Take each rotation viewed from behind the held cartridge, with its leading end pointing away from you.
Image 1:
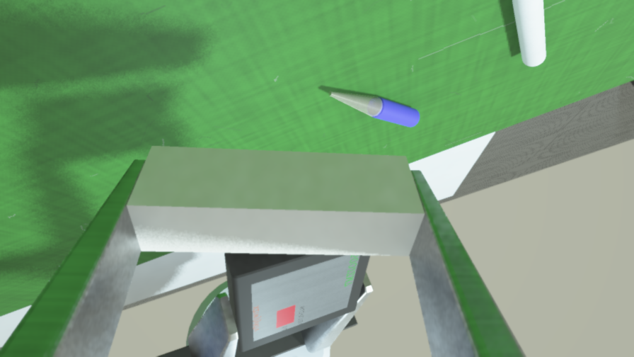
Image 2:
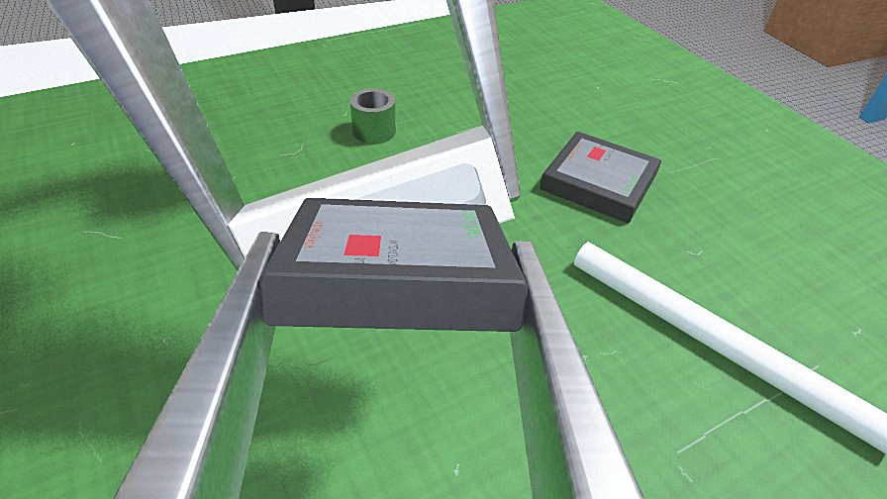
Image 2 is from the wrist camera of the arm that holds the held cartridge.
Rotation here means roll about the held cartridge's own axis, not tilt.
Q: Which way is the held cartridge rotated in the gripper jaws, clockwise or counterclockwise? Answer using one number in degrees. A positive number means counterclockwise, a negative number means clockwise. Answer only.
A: 0
